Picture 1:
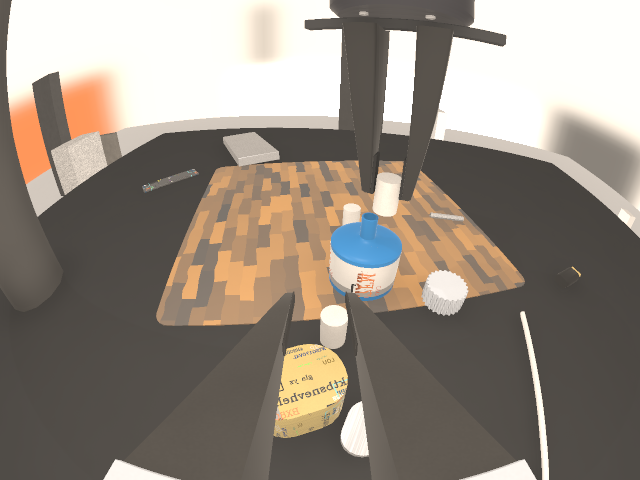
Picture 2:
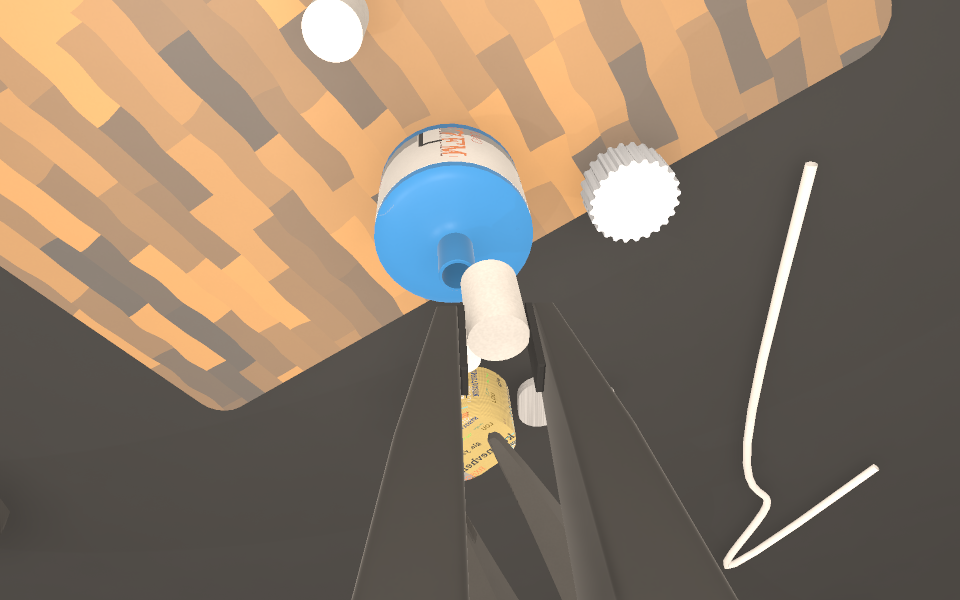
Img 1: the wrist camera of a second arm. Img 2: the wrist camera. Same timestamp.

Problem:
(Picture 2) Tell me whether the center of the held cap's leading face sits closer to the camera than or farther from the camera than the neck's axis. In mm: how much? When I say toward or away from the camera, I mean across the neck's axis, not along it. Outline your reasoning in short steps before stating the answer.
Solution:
Picture 2: leading end at (488, 281), neck at (457, 275)
Picture 1: leading end at (384, 210), neck at (370, 216)
Let g be the gap along the axis, d the offset away from picture 2's camera, and s the offset to the right in picture 2
s ≈ 9.0 mm
In picture 2 it looks 2.5 mm out along the axis: 0.57 g + 0.82 d - 0.04 s = 2.5
In picture 1 it looks 5.6 mm out along the axis: 0.86 g - 0.5 d - 0.06 s = 5.6
Solving: g = 6.5 mm, d = -1.1 mm
So: closer, 1.1 mm
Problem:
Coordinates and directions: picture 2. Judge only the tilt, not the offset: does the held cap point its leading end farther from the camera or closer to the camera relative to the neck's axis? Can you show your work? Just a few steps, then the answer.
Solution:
Leading end at (488, 281)
20 mm back along its center line: (497, 327)
If it were straight, that would be at (495, 325)
The difference has a component of 2.6 px farther from the camera
At about 2.87 px/mm, that's 2.6 / 2.87 = 0.9 mm
Its rear end leans asin(0.9 / 20) = 3° that way, so its leading end points closer to the camera
So: closer
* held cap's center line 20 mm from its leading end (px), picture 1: (388, 183)
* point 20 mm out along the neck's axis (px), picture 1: (373, 190)
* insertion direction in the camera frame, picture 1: [-0.02, 0.81, 0.58]
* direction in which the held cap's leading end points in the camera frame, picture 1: [-0.02, 0.78, 0.62]
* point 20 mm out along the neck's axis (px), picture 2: (460, 317)
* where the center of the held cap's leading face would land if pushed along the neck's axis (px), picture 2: (486, 269)
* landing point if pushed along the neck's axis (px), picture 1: (383, 218)
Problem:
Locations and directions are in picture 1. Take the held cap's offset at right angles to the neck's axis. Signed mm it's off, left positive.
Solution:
-9.0 mm
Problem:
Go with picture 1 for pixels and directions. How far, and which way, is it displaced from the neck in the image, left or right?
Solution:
9.0 mm right
